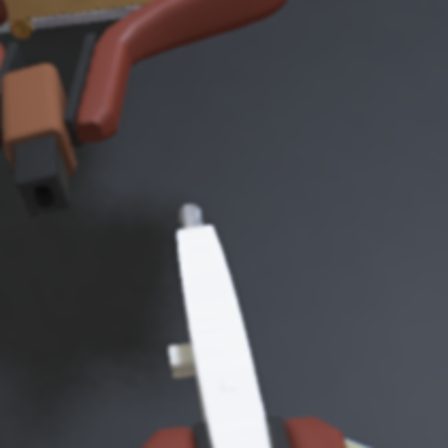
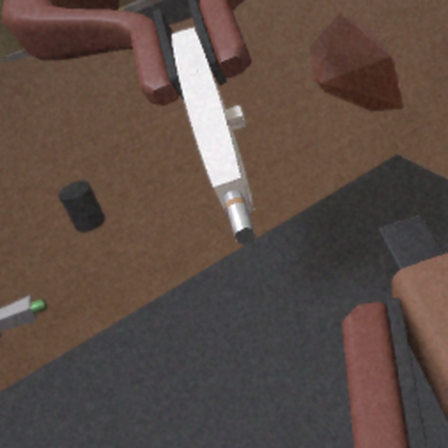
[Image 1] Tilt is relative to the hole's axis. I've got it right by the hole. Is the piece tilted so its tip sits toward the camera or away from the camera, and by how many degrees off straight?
Tip away from the camera, 4.7°
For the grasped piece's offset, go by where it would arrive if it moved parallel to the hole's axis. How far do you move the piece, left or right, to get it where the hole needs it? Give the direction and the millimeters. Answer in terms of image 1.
19 mm left
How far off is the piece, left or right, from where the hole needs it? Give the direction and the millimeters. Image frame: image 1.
19 mm right
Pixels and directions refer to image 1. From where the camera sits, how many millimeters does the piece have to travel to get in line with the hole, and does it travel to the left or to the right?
19 mm, to the left
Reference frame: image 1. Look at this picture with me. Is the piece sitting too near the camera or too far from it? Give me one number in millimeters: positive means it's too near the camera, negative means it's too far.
+1 mm
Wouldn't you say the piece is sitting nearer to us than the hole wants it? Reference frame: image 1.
Yes
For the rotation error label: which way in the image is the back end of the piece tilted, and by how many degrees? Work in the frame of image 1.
Left, 2.2°
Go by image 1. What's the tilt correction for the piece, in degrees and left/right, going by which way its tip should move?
2.2° left
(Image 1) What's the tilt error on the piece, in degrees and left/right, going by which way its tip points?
2.2° right
